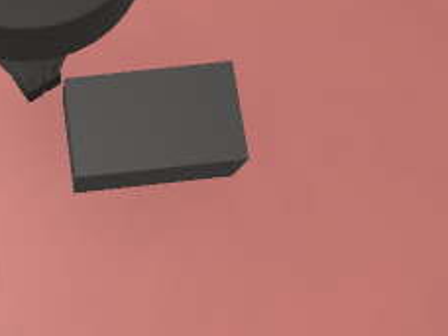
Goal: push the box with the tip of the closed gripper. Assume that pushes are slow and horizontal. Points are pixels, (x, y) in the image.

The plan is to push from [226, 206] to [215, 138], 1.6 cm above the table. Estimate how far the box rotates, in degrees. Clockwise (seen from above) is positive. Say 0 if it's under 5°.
-26
